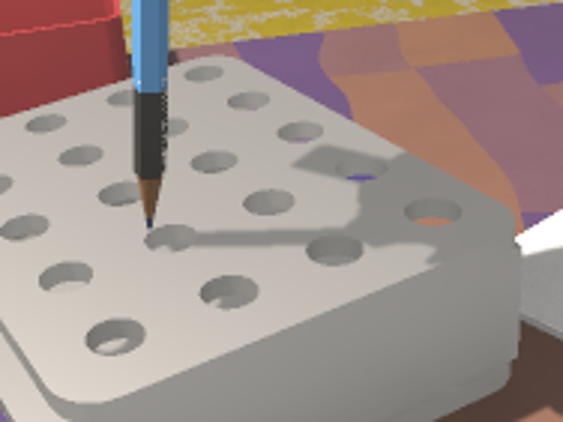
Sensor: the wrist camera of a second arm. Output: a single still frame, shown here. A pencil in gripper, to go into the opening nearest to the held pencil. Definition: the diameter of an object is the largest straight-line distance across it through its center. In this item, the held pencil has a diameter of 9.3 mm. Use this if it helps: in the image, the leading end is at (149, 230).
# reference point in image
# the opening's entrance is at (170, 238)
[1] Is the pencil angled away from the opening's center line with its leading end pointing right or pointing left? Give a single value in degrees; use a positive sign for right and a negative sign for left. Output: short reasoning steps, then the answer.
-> Leading end at (149, 230)
50 mm back along its center line: (150, 78)
If it were straight, that would be at (126, 69)
The difference has a component of 22.2 px right
At about 3.8 px/mm, that's 22.2 / 3.8 = 5.8 mm
Its tail end leans asin(5.8 / 50) = 7° that way, so its leading end points left
Answer: -7
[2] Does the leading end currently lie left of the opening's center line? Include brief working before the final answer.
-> Leading end at (149, 230), opening at (170, 238)
Gap along the axis ≈ 3.8 mm
Pushed straight in, it lands at (151, 241)
Its miss has a component of 20.0 px left
Scale that way ≈ 3.47 px/mm
Offset = 20.0 / 3.47 = 5.8 mm
Answer: yes
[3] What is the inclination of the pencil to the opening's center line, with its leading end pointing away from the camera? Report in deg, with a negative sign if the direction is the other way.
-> 7
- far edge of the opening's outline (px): (168, 224)
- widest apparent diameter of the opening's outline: 54 px
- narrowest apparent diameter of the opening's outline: 28 px
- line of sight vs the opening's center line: 59°
